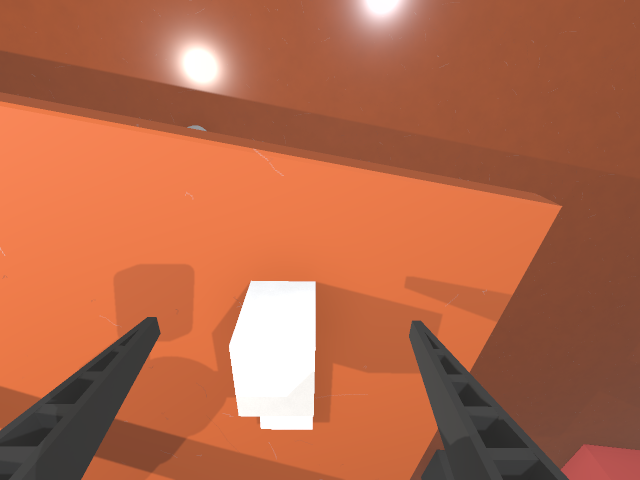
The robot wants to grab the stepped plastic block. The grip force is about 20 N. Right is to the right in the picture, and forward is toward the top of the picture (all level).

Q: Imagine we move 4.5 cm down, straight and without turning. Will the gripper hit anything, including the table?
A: No

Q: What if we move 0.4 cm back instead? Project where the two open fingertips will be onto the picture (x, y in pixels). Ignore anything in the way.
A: (160, 333) and (408, 336)
